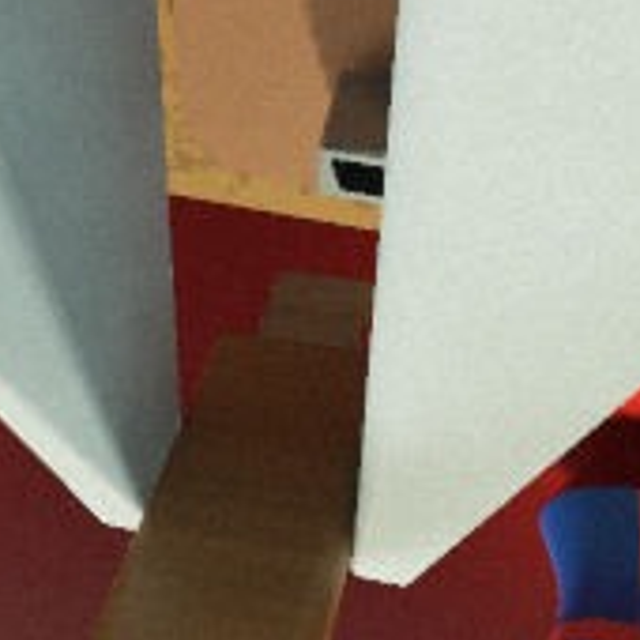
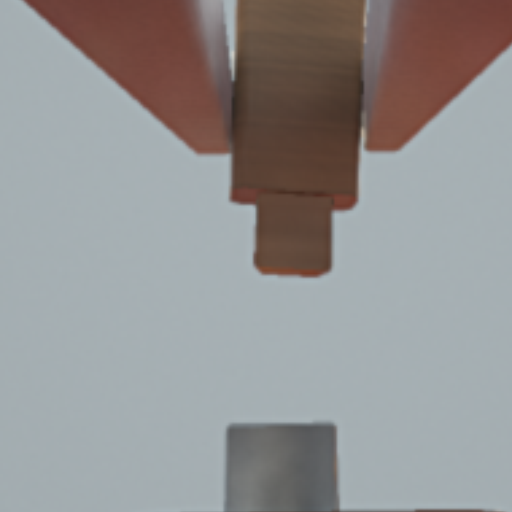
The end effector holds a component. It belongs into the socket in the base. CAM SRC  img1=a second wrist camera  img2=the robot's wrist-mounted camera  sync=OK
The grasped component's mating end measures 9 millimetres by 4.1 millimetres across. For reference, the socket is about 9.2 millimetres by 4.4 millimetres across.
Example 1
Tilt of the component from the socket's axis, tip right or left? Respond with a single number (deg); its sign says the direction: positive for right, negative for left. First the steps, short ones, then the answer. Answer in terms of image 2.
Tip at [291, 272]
30 mm back along its center line: [299, 37]
If it were straight, that would be at [288, 48]
The difference has a component of 10.8 px right
At about 7.85 px/mm, that's 10.8 / 7.85 = 1.4 mm
Its tail end leans asin(1.4 / 30) = 3° that way, so its tip points left
Answer: -3

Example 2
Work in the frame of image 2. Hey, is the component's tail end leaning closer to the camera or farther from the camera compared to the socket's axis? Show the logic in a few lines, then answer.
Tip at [291, 272]
30 mm back along its center line: [299, 37]
If it were straight, that would be at [288, 48]
The difference has a component of 11.3 px closer to the camera
At about 4.2 px/mm, that's 11.3 / 4.2 = 2.7 mm
Its tail end leans asin(2.7 / 30) = 5° that way, so its tip points farther from the camera
Answer: closer

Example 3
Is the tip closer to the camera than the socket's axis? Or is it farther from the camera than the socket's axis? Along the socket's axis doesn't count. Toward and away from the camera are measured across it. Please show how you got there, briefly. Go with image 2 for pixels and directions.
Image 2: tip at [291, 272], socket at [281, 427]
Image 1: tip at [330, 292], socket at [377, 181]
Let g be the gap along the axis, d the offset away from image 2's camera, and s the offset to the right in image 2
s ≈ 1.2 mm
In image 2 it looks 16.8 mm out along the axis: 0.99 g - 0.15 d = 16.8
In image 1 it looks 10.1 mm out along the axis: 0.77 g + 0.64 d + 0.07 s = 10.1
Solving: g = 16.4 mm, d = -4.0 mm
Answer: closer

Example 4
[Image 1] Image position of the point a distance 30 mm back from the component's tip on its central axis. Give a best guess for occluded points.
[232, 580]

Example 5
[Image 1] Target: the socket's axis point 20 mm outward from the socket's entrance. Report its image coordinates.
[334, 354]

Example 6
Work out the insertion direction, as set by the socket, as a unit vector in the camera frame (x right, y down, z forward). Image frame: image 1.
[0.23, -0.87, 0.43]

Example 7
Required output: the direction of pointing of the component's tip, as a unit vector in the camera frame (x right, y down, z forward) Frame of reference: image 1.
[0.27, -0.82, 0.50]

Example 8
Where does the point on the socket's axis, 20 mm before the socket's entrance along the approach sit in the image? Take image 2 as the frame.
[280, 254]

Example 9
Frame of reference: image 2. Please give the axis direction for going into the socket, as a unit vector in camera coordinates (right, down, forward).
[0.01, 0.90, -0.45]

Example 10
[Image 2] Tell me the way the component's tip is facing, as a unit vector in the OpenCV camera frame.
[-0.03, 0.93, -0.36]

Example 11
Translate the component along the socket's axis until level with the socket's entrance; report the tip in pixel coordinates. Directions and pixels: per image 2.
[292, 421]

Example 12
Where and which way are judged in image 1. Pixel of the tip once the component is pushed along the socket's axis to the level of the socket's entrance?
[367, 150]
